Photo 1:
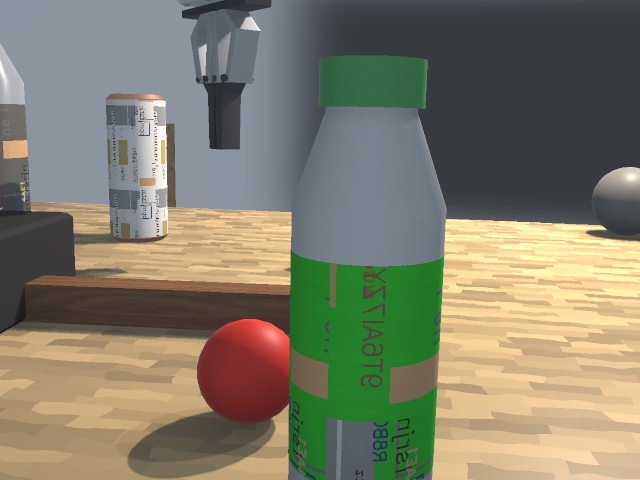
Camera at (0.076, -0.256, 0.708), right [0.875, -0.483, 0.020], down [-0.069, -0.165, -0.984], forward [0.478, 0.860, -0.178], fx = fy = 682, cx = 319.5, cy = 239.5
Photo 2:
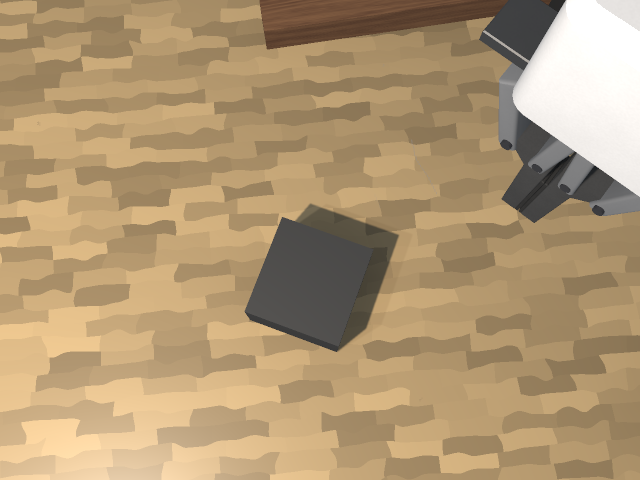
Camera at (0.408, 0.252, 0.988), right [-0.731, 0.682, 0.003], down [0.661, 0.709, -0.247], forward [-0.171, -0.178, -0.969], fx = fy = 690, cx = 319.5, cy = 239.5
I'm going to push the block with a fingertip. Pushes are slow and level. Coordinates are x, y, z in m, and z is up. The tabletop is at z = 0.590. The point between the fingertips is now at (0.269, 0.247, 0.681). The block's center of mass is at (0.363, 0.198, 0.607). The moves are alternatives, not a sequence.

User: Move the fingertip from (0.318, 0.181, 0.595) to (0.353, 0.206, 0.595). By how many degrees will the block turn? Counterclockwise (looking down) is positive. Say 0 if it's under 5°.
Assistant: -26

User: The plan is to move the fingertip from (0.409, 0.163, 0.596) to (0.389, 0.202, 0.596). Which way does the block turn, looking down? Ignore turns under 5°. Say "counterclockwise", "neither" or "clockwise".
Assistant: counterclockwise

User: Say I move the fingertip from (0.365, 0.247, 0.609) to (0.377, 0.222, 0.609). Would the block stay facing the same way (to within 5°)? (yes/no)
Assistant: no

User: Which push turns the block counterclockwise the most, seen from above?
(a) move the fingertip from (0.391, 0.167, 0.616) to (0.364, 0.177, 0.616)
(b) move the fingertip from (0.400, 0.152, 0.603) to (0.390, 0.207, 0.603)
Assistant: (b)

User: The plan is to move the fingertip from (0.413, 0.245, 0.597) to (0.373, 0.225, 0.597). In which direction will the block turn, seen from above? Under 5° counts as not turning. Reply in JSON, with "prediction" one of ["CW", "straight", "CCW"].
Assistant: {"prediction": "CCW"}

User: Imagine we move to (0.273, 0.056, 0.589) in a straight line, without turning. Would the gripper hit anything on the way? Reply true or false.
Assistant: true

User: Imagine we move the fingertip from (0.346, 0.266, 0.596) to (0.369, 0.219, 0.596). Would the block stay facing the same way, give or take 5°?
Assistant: No.

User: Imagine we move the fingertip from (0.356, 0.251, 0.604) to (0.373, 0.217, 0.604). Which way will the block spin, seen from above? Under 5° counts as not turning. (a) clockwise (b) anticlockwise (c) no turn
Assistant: a

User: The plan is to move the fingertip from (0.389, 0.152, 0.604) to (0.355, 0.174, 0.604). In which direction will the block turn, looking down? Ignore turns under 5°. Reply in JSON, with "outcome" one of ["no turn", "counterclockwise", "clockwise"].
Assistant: {"outcome": "clockwise"}
